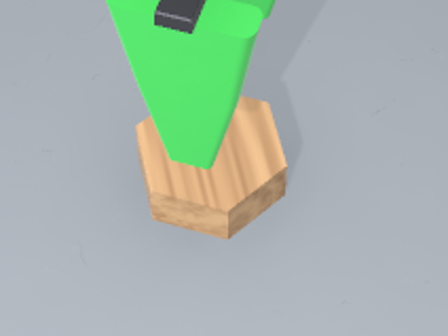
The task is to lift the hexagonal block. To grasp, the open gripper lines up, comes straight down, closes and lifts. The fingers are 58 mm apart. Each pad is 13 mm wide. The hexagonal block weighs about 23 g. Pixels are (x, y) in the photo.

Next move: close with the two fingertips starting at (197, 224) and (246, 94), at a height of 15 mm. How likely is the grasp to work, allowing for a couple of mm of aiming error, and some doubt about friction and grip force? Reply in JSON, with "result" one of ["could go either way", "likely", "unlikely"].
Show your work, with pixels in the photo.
Way in: clear.
The fingers overlap it by 4 mm from their tips.
Width at the pads: 47 mm
Once gripped, the pads press on it head-on.
Weight: about 23 g
Center of mass: (210, 160), 5 mm horizontally from the middle of where it's gripped
The pads can hold that.
Answer: {"result": "likely"}
